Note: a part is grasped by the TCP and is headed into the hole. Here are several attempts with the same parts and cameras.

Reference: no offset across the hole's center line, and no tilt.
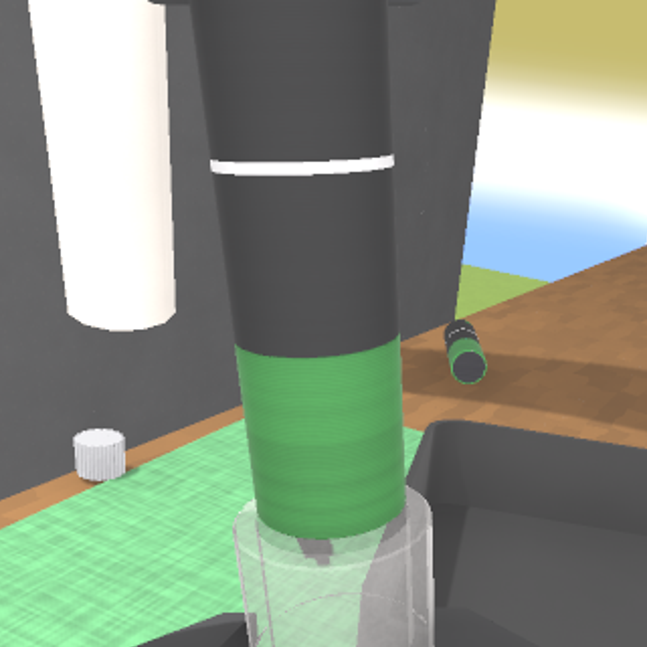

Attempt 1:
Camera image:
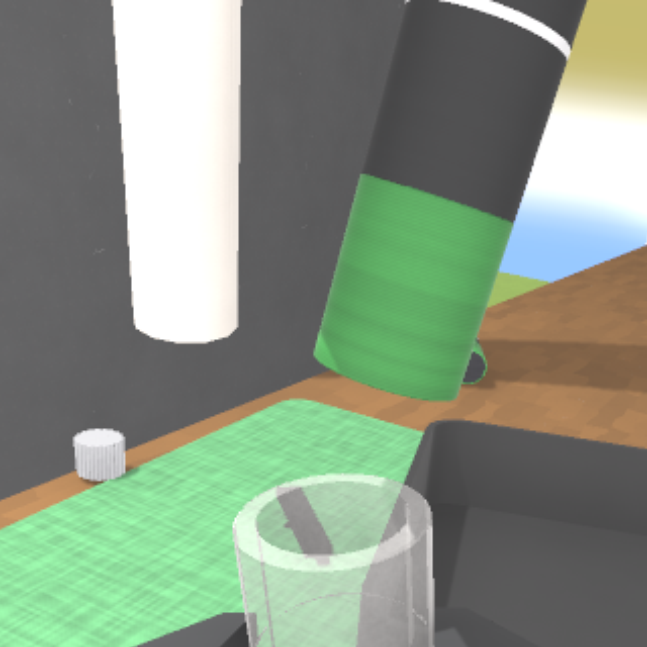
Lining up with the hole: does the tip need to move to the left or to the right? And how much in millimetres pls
Left, 8.7 mm

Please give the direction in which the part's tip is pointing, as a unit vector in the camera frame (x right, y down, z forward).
[-0.30, 0.90, 0.31]

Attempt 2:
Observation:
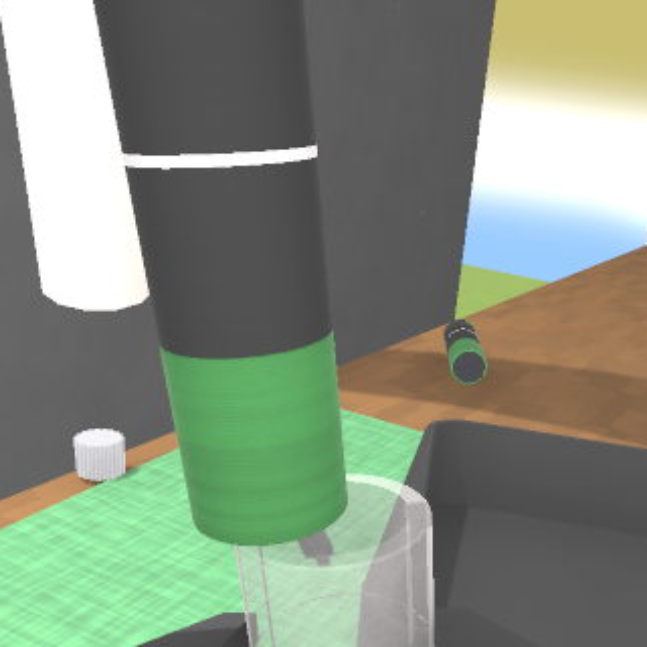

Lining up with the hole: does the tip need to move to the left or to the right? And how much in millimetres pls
Right, 8.3 mm

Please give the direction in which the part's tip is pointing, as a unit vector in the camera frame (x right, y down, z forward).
[0.03, 0.89, 0.45]

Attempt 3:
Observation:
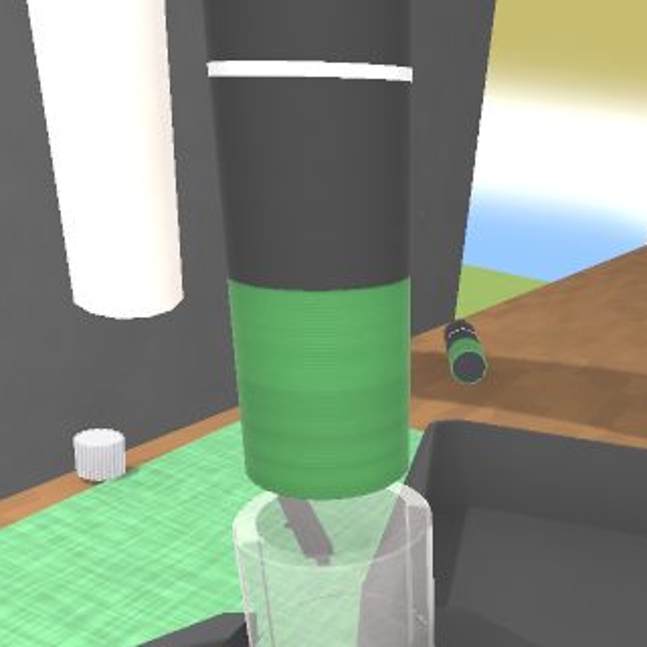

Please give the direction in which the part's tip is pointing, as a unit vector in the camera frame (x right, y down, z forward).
[-0.02, 0.90, 0.44]

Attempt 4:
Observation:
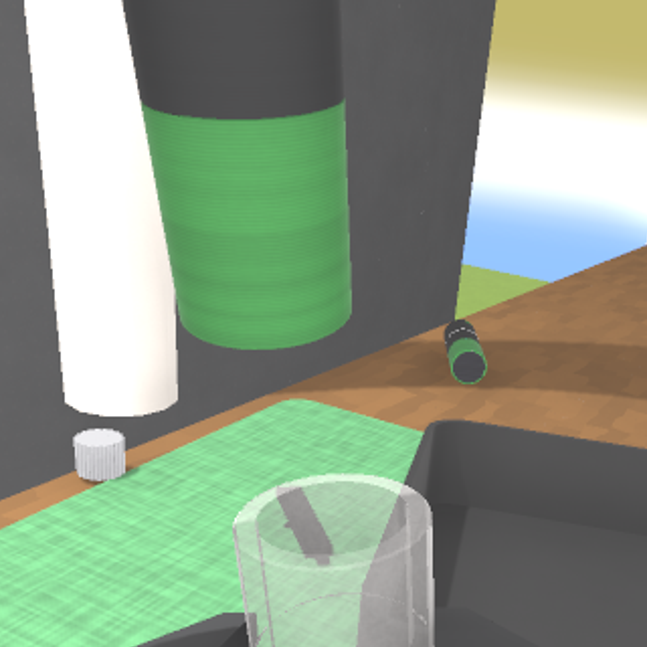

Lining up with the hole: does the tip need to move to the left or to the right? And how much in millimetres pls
Right, 6.0 mm

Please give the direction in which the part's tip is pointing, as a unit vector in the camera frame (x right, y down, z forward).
[-0.03, 0.79, 0.61]

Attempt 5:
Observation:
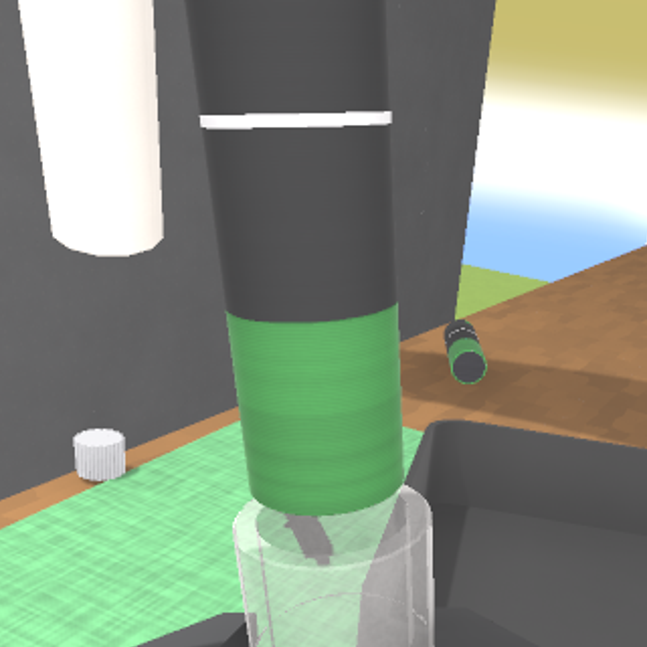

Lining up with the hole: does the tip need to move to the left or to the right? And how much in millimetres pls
Right, 0.4 mm

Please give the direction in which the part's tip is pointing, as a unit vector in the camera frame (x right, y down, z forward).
[0.02, 0.90, 0.44]

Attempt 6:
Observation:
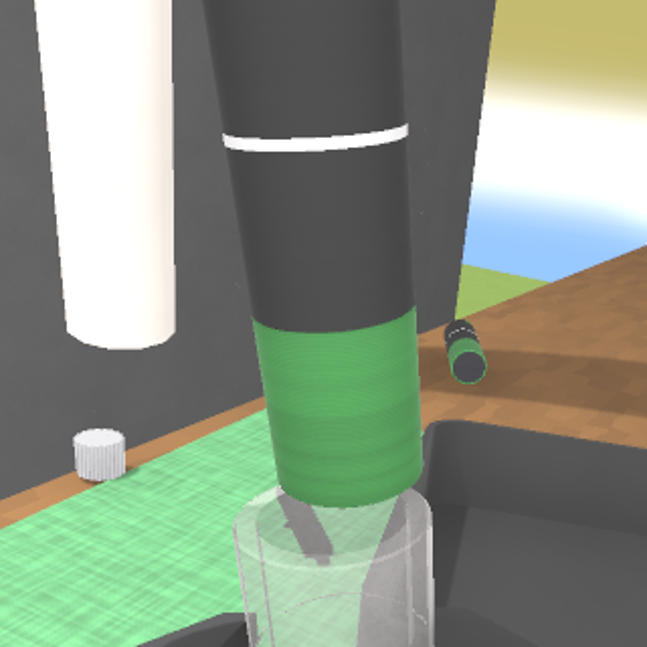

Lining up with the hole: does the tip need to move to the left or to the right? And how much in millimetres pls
Left, 3.0 mm

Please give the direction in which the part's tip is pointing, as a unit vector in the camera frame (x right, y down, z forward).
[0.04, 0.86, 0.51]

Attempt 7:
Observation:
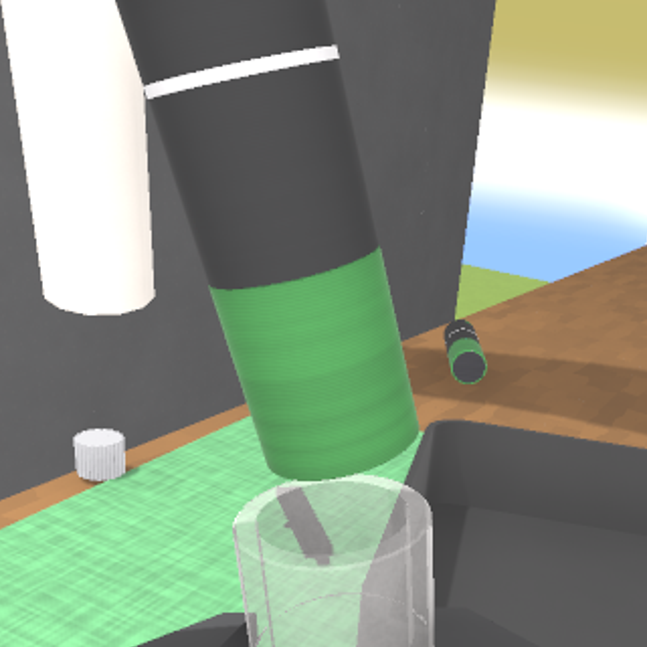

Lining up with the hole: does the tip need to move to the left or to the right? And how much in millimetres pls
Left, 2.2 mm

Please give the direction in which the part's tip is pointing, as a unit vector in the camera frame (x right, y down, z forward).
[0.19, 0.86, 0.47]
